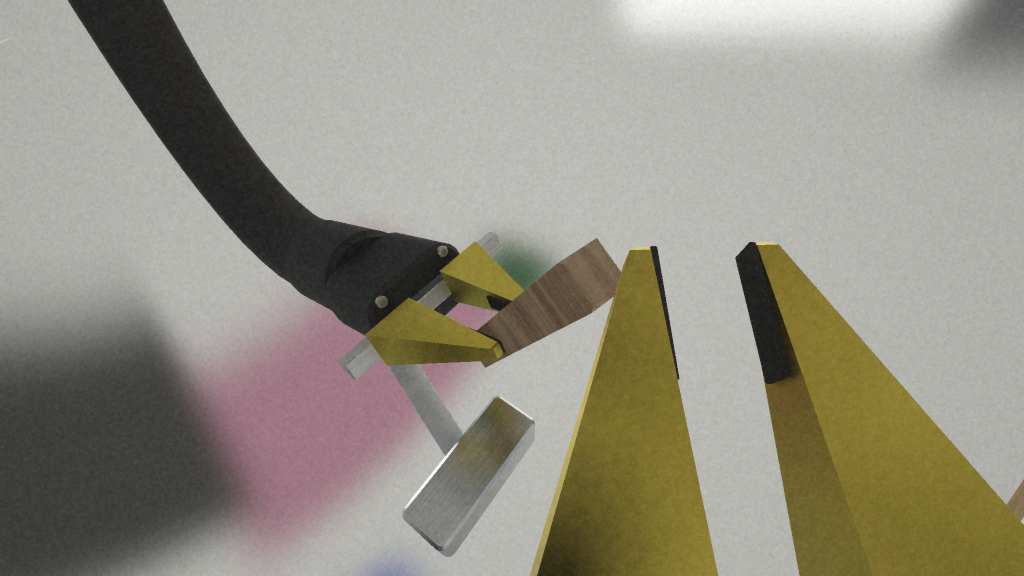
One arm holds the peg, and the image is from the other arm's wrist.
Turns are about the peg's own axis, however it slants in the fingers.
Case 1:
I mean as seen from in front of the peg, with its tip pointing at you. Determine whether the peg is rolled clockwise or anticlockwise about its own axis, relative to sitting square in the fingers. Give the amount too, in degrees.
clockwise, 10.6°
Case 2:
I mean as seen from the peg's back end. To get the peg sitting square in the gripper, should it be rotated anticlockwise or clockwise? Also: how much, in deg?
clockwise, 10.6°
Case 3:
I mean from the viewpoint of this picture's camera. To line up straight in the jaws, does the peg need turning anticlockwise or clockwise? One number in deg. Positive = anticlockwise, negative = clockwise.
10.6
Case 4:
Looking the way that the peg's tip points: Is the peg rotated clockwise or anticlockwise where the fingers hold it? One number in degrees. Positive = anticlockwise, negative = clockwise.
10.6
